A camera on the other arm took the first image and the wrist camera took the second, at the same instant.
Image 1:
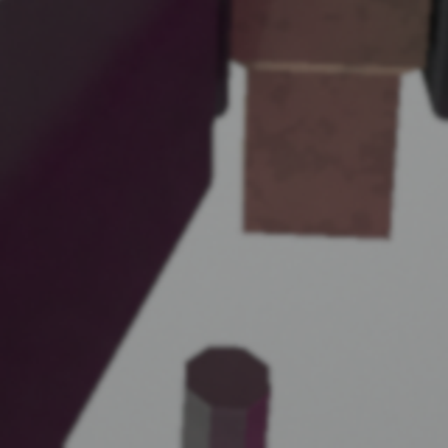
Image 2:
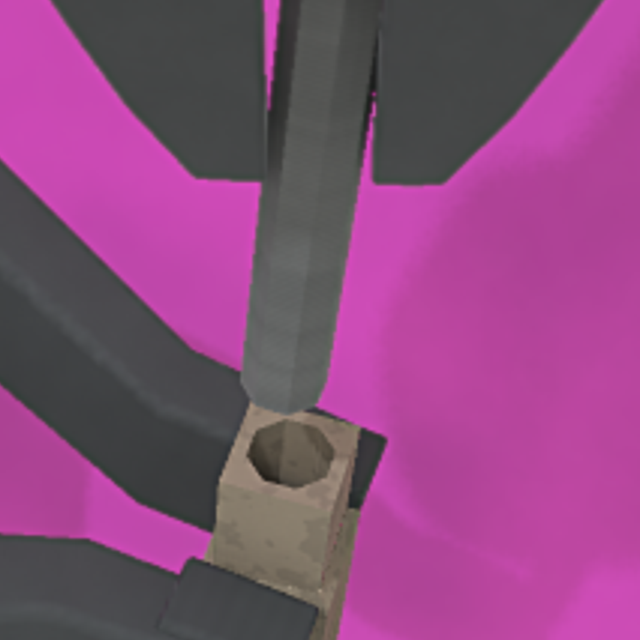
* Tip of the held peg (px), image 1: x=227, y=376
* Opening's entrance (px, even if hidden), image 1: x=312, y=194
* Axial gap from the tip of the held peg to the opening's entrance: 18.9 mm
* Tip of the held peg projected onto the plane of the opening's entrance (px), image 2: x=270, y=501
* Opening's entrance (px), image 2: x=291, y=453
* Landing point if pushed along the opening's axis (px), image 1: x=233, y=192
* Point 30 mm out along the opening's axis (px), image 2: x=316, y=251
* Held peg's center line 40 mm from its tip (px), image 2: x=327, y=57
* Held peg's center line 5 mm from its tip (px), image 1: x=224, y=421
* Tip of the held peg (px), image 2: x=283, y=381
